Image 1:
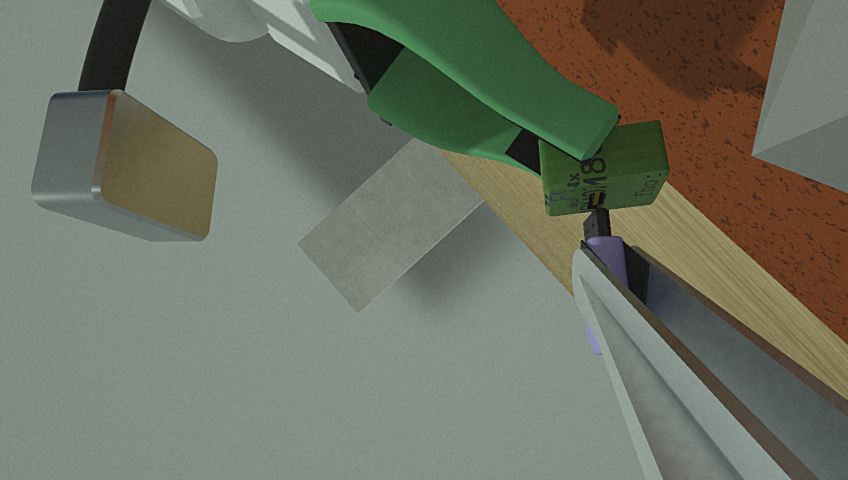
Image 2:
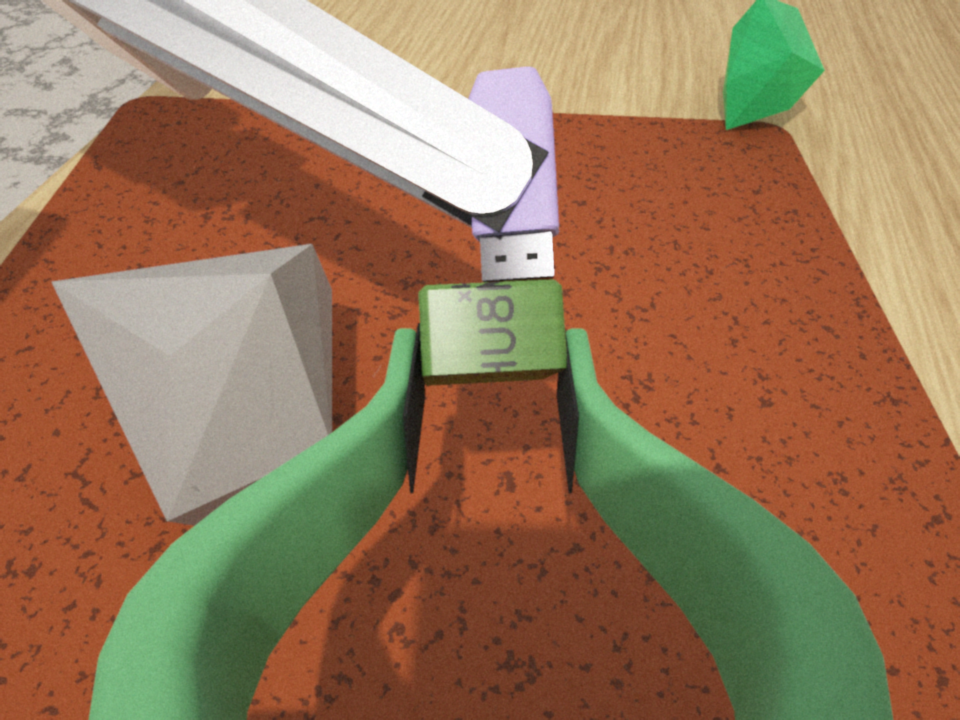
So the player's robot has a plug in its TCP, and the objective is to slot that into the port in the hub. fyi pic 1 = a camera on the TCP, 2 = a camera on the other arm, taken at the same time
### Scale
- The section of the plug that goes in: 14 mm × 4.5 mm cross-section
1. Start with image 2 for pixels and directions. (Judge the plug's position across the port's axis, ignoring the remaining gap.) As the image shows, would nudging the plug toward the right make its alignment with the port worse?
Yes
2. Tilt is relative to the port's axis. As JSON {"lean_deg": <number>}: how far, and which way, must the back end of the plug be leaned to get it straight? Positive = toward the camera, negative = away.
{"lean_deg": -2}
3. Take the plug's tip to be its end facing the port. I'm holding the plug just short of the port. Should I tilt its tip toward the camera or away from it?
Toward the camera.
